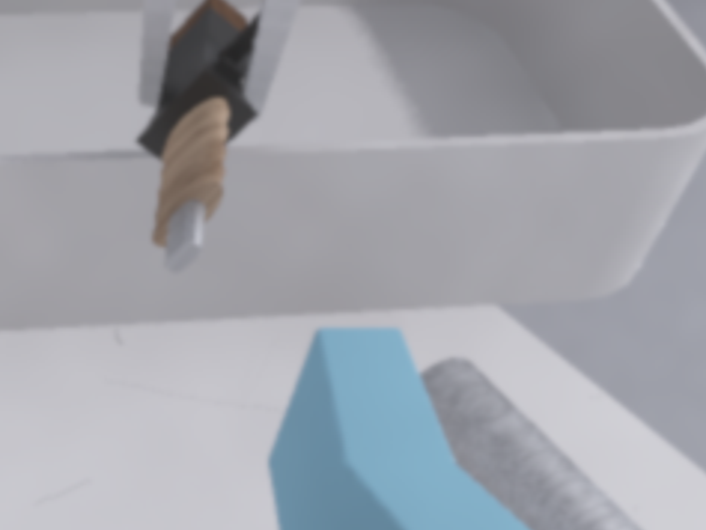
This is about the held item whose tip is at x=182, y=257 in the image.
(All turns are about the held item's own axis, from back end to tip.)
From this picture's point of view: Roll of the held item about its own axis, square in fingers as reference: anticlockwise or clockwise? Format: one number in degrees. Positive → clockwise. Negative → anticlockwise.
32
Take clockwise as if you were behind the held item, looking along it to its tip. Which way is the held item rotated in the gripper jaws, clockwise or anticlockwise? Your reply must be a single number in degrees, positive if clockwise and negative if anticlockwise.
-32
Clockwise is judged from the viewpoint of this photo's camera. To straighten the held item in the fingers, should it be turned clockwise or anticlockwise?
Anticlockwise
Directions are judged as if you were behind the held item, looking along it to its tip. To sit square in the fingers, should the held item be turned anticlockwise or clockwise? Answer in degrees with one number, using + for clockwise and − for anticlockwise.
32
